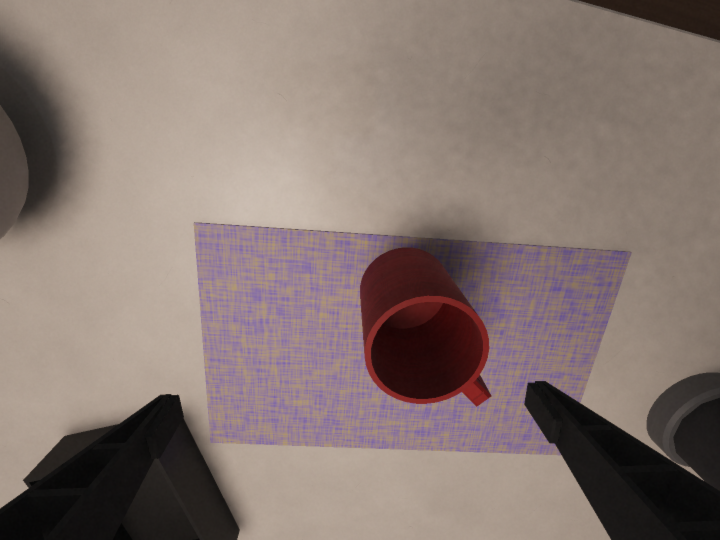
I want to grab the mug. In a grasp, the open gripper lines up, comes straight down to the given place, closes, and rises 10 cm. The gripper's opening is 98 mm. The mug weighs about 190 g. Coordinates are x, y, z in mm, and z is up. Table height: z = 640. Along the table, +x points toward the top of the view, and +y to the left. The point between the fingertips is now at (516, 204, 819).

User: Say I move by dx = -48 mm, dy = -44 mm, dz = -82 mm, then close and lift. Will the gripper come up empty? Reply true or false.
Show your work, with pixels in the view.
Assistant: Open fingertips: (343, 372) and (524, 365)
Their height above the table: 98 mm
Way in: clear.
Between the pads: nothing. They close 9 mm short of it.
Answer: true

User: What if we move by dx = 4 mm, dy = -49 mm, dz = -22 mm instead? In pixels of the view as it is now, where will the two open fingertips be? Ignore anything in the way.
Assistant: (354, 348) and (639, 339)

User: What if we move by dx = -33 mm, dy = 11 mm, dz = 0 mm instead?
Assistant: (162, 492) and (473, 480)
